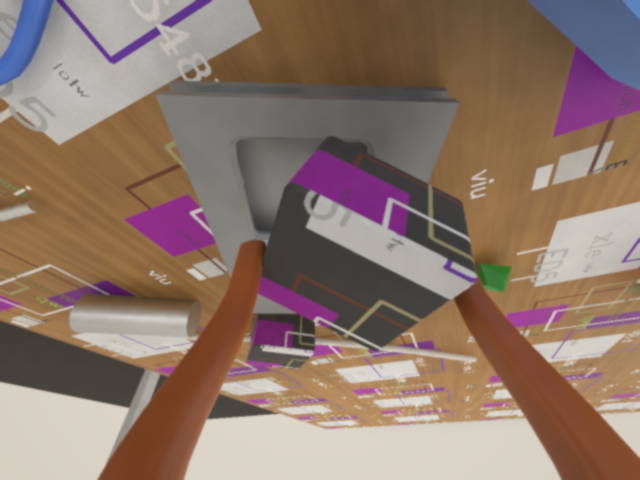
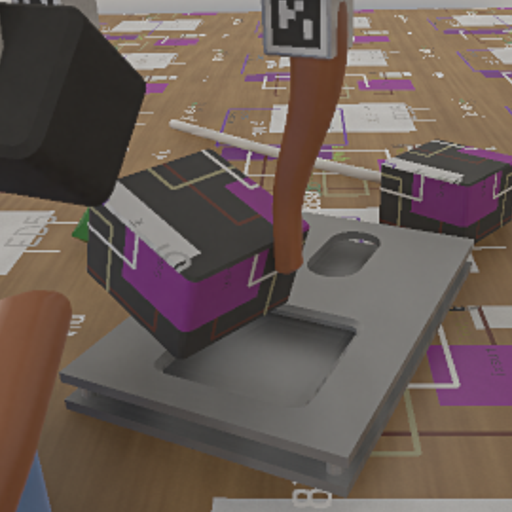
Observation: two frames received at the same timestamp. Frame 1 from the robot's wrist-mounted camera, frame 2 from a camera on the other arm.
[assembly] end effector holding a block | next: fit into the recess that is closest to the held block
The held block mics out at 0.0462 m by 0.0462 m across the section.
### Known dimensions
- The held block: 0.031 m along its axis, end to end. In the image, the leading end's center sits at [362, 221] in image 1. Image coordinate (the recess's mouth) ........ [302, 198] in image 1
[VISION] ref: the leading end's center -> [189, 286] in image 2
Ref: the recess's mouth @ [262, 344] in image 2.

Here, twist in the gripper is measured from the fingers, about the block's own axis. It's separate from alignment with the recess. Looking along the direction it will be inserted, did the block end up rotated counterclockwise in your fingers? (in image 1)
No
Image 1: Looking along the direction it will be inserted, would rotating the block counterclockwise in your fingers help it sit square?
Yes
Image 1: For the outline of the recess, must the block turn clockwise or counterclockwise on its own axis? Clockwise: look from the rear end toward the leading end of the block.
Counterclockwise
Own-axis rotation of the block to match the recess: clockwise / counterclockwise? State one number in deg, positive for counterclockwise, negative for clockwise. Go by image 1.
+17.9
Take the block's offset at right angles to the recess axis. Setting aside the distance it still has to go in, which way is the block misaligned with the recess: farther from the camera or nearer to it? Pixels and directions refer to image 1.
Nearer
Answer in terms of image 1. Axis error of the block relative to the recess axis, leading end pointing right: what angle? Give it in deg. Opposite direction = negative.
+17.1
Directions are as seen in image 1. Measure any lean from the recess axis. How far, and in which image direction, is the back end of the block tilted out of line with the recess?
17.1° to the left
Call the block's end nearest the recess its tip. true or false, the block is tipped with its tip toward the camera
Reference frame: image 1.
false
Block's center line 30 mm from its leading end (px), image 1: [343, 283]
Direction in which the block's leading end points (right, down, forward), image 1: [0.30, -0.62, 0.72]
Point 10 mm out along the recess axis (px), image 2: [261, 317]
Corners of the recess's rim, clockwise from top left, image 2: [155, 366], [232, 295], [360, 323], [300, 406]
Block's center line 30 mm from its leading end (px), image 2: [202, 210]
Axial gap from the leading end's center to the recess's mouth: 18.7 mm
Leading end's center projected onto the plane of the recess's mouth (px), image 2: [194, 337]
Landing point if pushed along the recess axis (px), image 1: [357, 189]
